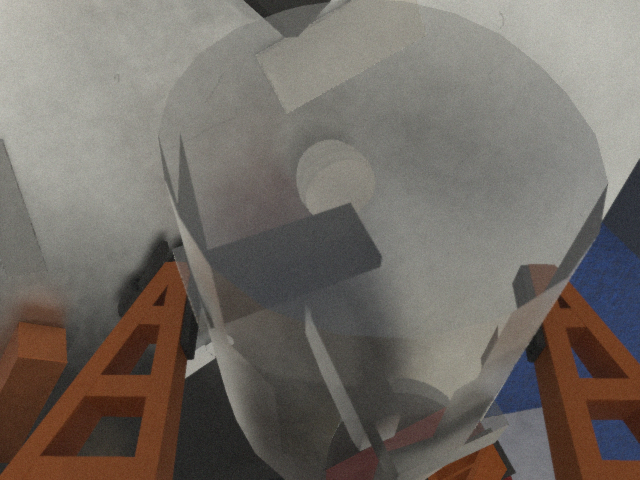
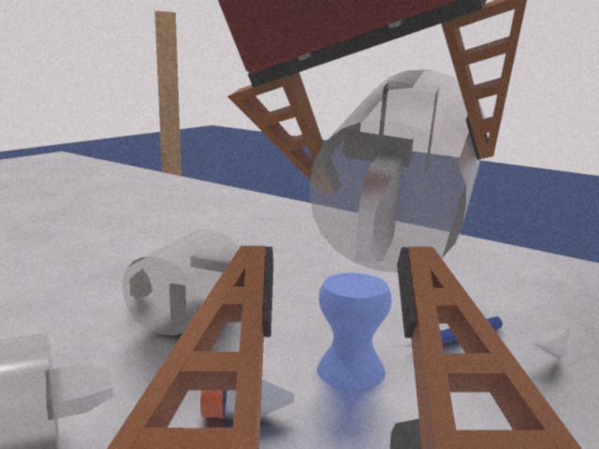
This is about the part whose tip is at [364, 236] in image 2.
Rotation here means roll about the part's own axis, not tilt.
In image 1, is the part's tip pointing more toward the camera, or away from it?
Away
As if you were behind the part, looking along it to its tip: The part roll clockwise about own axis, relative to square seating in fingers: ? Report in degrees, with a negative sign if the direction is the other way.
-24
